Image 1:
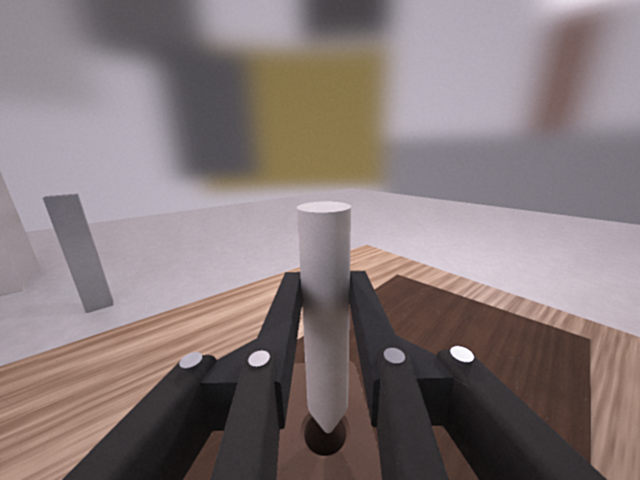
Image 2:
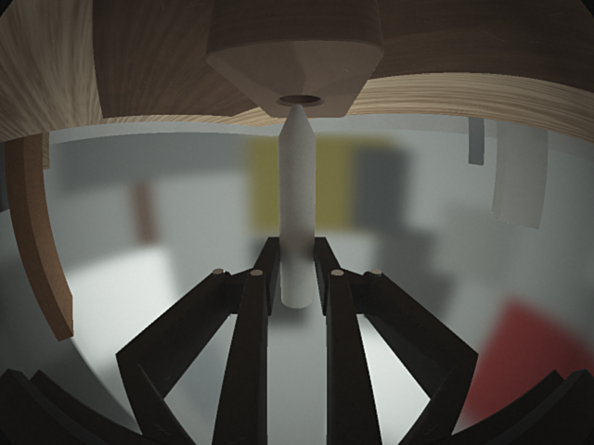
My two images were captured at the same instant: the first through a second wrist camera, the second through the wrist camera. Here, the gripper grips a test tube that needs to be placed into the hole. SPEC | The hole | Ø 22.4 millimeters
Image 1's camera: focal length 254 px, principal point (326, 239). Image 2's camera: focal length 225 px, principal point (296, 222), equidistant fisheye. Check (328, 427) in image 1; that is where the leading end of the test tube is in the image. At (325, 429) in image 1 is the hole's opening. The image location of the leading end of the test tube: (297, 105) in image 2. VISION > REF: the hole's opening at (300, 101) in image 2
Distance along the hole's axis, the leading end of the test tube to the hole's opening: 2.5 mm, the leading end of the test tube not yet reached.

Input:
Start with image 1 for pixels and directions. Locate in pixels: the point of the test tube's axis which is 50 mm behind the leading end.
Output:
(326, 349)
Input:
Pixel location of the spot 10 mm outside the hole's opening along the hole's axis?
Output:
(324, 415)
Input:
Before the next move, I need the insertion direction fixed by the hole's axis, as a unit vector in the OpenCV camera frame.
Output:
[0.02, 0.95, 0.32]
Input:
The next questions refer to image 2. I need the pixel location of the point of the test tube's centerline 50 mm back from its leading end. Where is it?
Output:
(297, 197)
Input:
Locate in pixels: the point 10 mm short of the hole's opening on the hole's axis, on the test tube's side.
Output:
(300, 119)
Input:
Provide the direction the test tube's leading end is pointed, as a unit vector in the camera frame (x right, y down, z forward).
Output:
[0.00, -0.96, -0.27]
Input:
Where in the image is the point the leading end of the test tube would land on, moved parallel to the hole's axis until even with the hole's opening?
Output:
(297, 101)
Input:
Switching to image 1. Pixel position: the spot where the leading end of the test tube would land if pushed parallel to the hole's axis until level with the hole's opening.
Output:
(328, 431)
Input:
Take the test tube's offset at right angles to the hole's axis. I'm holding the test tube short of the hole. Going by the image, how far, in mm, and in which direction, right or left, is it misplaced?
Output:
1.6 mm, right
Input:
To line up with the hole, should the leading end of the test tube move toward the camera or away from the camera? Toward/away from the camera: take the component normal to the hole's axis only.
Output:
Away
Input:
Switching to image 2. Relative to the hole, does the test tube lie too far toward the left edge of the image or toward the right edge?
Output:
It lies too far toward the left edge.
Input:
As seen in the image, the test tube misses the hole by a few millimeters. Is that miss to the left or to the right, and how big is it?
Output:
To the left, 1.6 mm
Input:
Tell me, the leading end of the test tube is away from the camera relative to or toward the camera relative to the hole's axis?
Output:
Toward
